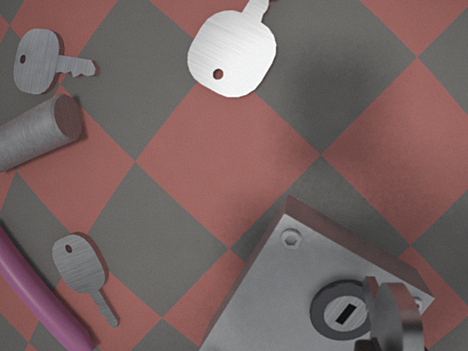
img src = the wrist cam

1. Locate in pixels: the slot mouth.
(345, 314)

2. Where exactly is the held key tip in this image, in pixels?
(366, 284)

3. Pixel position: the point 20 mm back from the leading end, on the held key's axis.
(379, 318)

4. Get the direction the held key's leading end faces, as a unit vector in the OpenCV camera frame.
[0.06, -0.18, 0.98]

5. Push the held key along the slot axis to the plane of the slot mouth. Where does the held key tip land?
(365, 280)

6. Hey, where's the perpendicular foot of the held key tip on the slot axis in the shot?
(346, 317)

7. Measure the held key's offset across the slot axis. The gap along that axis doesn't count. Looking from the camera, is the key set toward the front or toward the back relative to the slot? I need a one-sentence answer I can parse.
It is set toward the front.

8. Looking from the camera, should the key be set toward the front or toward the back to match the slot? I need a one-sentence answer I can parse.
It should be set toward the back.

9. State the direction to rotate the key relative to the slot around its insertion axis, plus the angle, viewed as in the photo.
clockwise, 29°

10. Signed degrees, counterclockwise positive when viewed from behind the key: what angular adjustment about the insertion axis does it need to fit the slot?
-29

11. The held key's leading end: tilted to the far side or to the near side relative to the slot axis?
far side

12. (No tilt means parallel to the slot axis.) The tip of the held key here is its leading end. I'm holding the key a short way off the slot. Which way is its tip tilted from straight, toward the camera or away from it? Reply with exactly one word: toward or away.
away
